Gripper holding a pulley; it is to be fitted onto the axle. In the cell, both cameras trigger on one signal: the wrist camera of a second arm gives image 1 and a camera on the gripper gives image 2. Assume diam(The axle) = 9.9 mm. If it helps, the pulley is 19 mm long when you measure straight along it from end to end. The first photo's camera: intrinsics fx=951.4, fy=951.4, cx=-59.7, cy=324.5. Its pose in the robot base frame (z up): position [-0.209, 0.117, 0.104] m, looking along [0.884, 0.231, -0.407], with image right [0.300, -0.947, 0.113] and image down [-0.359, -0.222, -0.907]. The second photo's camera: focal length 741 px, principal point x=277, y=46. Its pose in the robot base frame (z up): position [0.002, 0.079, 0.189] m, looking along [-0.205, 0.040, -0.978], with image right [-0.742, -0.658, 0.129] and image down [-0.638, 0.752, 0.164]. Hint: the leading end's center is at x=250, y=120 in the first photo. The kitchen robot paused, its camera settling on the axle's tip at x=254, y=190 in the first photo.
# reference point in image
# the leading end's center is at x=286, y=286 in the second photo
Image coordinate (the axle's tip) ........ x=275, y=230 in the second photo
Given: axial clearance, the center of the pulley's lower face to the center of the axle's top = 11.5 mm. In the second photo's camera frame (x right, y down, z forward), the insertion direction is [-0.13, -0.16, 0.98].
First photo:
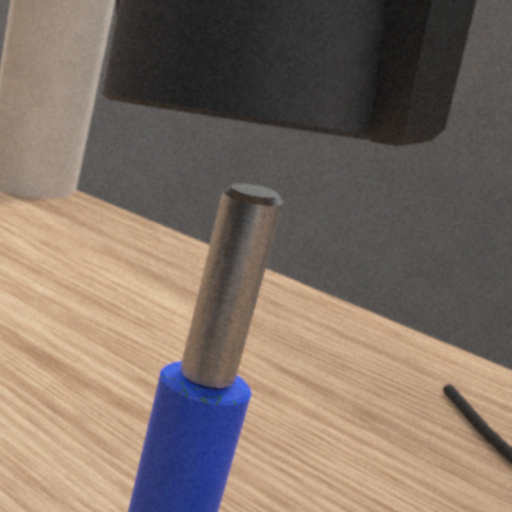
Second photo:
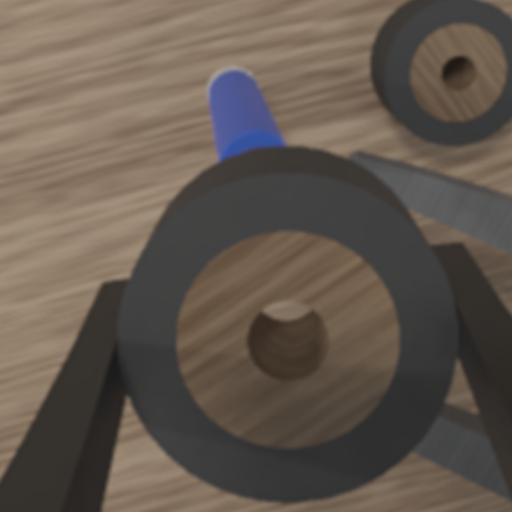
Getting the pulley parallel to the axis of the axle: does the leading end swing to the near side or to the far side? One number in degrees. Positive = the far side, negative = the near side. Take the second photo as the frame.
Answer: -7
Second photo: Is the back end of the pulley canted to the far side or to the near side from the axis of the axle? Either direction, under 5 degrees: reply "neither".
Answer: near side
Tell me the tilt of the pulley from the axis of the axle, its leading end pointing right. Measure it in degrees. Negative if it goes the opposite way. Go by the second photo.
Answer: 6
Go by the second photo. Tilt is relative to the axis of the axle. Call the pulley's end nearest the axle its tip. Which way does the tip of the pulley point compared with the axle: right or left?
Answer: Right
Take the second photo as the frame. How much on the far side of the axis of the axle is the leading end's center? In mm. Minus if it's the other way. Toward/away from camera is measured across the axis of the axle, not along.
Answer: 4.7
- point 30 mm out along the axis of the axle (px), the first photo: x=303, y=1
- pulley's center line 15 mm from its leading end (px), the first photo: x=272, y=22
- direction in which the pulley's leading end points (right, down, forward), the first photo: [-0.15, 0.95, 0.26]
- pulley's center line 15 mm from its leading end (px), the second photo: x=287, y=327
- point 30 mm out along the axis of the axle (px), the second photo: x=303, y=318
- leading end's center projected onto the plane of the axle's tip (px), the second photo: x=277, y=255
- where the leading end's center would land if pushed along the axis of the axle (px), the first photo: x=232, y=191
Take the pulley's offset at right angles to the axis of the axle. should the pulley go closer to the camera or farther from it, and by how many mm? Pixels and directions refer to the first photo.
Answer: farther from the camera, 3.5 mm
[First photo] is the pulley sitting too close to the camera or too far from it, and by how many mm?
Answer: too close to the camera, 3.5 mm
